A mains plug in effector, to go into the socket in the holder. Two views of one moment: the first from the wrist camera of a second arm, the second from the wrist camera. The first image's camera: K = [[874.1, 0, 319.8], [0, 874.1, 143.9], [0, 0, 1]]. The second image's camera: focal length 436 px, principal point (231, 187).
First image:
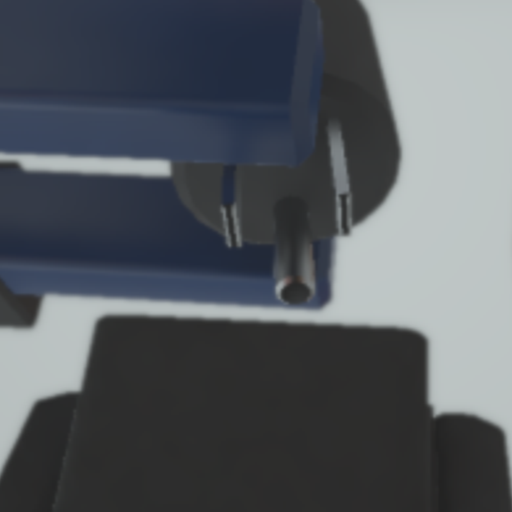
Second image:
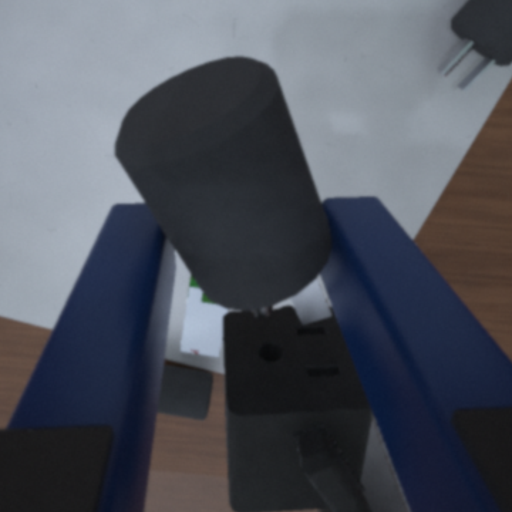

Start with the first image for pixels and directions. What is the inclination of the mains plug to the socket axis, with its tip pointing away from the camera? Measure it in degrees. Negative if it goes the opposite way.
-23

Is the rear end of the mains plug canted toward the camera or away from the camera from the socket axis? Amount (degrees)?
Away, 23°

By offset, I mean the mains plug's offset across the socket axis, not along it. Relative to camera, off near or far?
Far

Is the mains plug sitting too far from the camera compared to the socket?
Yes
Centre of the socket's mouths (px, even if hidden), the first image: (278, 371)
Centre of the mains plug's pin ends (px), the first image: (291, 256)
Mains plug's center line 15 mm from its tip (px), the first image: (287, 178)
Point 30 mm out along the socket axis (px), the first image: (301, 132)
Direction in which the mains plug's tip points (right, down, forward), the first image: [0.06, 0.57, -0.82]
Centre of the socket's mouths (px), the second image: (295, 350)
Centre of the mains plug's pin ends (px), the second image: (288, 302)
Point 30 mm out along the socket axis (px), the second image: (303, 241)
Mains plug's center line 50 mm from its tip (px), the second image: (195, 110)
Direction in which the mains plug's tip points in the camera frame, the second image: [0.37, 0.76, 0.53]
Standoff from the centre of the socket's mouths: 14.3 mm
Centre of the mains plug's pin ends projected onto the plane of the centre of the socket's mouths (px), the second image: (285, 350)
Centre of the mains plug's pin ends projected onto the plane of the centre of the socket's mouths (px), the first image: (280, 378)
